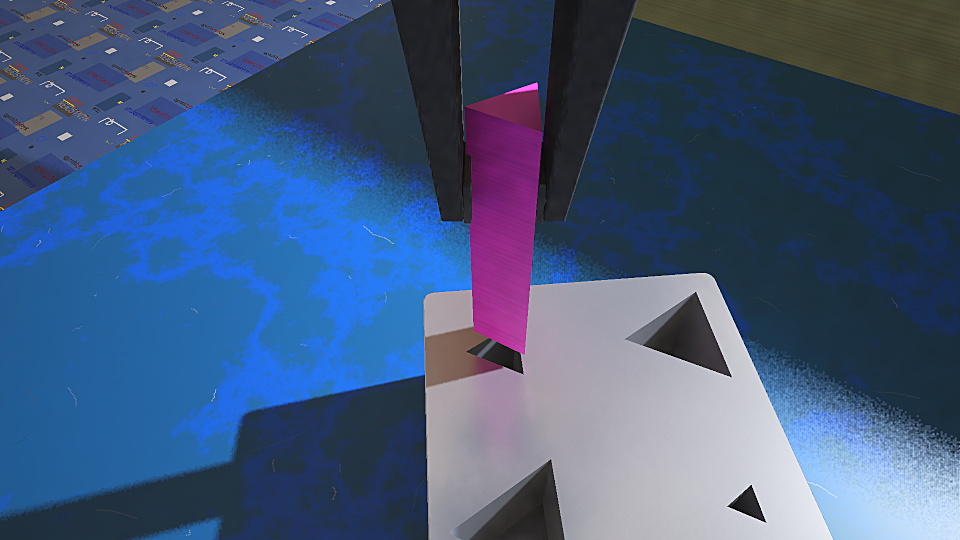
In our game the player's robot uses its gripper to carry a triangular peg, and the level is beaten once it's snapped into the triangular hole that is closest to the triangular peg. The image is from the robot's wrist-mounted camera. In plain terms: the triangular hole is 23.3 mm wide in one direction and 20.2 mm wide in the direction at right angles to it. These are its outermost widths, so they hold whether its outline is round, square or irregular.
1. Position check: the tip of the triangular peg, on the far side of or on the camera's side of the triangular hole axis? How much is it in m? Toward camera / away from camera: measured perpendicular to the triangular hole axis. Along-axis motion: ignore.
0.0045 m to the far side

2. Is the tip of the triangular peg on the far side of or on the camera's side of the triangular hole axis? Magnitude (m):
0.0045 m to the far side

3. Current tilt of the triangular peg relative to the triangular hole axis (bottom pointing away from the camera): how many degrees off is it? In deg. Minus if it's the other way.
0

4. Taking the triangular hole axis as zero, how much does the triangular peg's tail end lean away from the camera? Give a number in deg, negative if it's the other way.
0

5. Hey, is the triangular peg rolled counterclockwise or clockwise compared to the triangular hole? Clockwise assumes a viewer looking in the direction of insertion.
Clockwise

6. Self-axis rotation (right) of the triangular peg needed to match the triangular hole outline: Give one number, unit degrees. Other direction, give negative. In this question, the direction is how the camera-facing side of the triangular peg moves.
5
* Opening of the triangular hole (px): (501, 348)
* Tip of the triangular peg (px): (506, 330)
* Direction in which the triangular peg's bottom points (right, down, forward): [0.01, 0.66, 0.75]
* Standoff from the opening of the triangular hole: 0.0056 m
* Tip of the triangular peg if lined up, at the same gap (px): (502, 340)
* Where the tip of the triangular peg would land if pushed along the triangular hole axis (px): (506, 338)
